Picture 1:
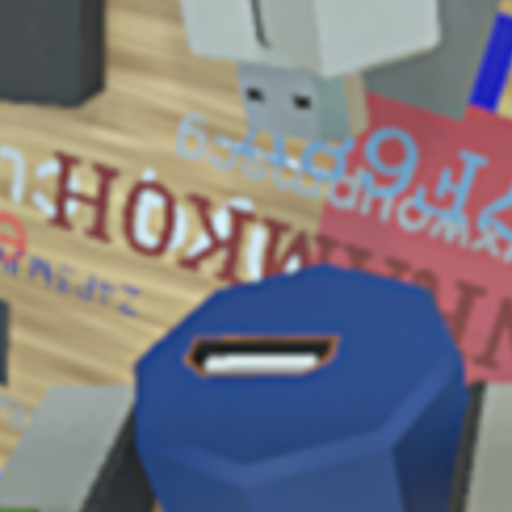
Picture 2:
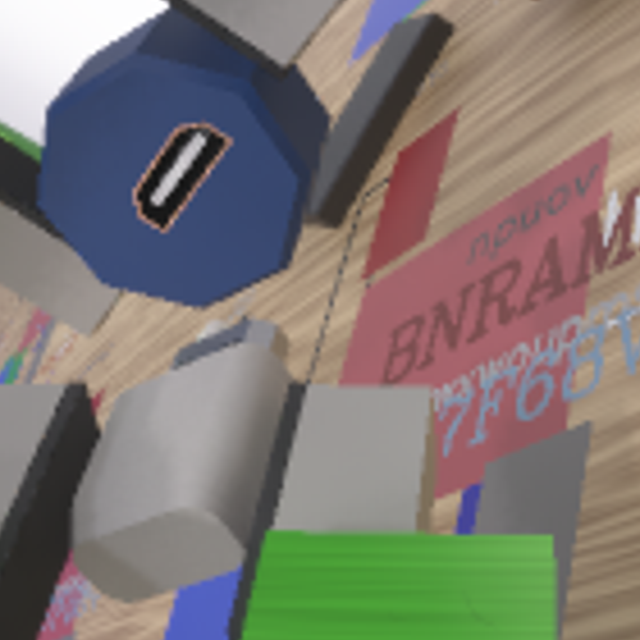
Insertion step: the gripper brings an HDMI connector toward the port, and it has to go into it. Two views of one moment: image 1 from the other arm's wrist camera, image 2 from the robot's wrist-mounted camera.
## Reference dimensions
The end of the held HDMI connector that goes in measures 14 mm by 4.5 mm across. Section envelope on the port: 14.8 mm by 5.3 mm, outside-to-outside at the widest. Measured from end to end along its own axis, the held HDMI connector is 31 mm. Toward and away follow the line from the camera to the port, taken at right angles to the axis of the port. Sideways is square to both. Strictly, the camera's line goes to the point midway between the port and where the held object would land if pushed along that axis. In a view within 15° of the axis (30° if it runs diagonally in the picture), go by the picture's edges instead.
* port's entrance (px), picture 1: (258, 355)
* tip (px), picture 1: (299, 128)
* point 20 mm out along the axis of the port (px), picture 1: (214, 174)
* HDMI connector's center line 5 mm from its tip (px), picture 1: (291, 82)
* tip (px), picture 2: (226, 347)
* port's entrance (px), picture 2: (176, 173)
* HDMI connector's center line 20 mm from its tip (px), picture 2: (182, 475)
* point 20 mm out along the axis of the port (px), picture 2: (125, 268)
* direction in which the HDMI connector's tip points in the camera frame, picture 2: [0.00, -0.64, 0.77]
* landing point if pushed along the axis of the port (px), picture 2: (257, 260)
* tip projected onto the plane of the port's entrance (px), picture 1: (326, 274)

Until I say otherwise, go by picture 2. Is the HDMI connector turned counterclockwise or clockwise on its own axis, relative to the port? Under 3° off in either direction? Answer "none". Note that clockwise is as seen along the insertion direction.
clockwise

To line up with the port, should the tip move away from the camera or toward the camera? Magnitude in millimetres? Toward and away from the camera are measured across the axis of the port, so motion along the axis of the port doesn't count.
6.4 mm toward

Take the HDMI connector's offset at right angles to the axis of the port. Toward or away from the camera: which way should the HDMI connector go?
Toward the camera

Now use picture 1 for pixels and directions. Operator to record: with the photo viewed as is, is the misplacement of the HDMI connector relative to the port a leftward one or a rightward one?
Rightward

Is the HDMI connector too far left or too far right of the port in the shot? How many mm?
Right, 8.6 mm
